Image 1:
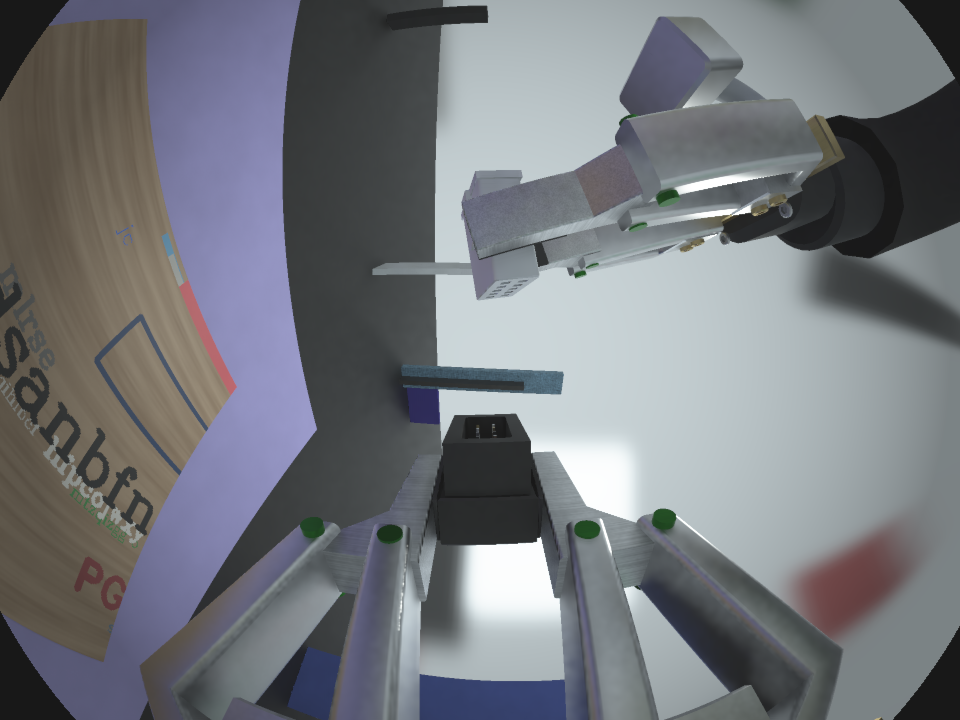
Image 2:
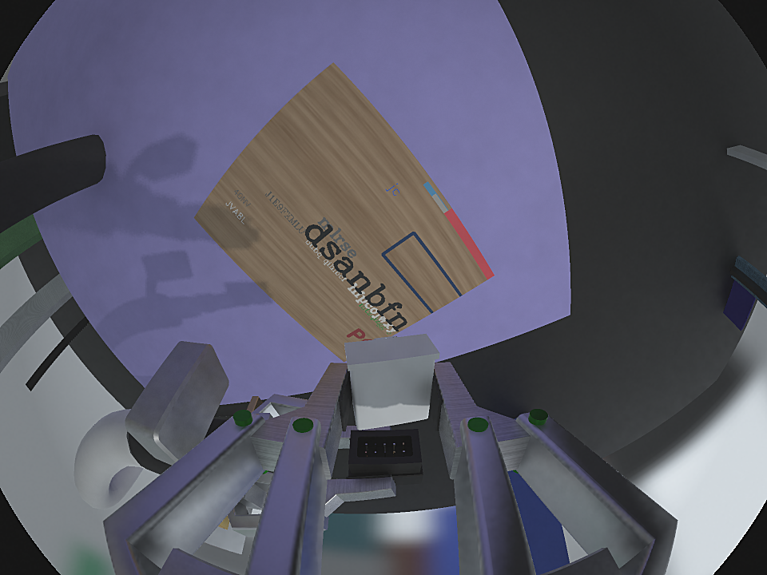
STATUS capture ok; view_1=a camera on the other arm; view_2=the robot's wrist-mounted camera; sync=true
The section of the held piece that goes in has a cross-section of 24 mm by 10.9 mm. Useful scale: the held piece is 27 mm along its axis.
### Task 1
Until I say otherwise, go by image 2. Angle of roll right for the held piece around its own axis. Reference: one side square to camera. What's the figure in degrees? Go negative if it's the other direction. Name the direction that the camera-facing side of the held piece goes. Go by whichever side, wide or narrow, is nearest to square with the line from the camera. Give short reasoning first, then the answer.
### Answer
Across its leading end, its midline runs from (355, 419) to (423, 408)
Square to the camera, that would run from (355, 413) to (425, 413)
So it's rolled about 13° right
Answer: 13
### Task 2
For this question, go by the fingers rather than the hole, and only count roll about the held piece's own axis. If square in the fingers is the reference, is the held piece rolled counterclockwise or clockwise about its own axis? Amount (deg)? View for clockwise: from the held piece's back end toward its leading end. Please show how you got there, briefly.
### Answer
Across its leading end, its midline runs from (355, 419) to (423, 408)
Square in the fingers, that would run from (355, 413) to (425, 413)
So it's rolled about 13° counterclockwise
Answer: Counterclockwise, 13°
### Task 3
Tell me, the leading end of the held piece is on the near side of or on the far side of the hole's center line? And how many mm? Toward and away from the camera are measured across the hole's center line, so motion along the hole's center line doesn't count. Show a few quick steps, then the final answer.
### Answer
Image 2: leading end at (390, 414), hole at (384, 446)
Image 1: leading end at (505, 289), hole at (485, 426)
Let g be the gap along the axis, d the offset away from image 2's camera, and s the offset to the right in image 2
s ≈ 2.3 mm
In image 2 it looks 11.3 mm out along the axis: 0.48 g + 0.88 d - 0.02 s = 11.3
In image 1 it looks 33.7 mm out along the axis: 0.98 g + 0.22 s = 33.7
Solving: g = 33.9 mm, d = -5.6 mm
Answer: Near side, 5.6 mm
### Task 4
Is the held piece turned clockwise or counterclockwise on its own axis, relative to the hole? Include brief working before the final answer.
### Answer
Across its leading end, its midline runs from (355, 419) to (423, 408)
Matched to the hole, that would run from (354, 414) to (425, 412)
So it's rolled about 11° counterclockwise
Answer: Counterclockwise
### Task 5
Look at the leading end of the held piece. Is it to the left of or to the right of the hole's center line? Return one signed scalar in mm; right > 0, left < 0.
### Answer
2.3
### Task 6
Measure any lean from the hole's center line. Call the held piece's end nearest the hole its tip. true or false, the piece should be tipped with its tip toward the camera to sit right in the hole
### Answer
false
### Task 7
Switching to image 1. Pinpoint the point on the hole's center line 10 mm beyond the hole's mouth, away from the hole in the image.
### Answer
(484, 386)
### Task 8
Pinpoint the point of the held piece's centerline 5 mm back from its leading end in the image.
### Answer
(501, 271)
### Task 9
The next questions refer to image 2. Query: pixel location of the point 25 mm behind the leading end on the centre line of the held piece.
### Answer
(390, 355)
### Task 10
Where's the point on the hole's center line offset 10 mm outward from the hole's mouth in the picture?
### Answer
(384, 435)
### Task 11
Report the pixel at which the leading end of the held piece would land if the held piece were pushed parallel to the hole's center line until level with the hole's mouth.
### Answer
(390, 457)
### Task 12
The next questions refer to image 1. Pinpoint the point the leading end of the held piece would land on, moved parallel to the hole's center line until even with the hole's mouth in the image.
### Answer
(508, 423)
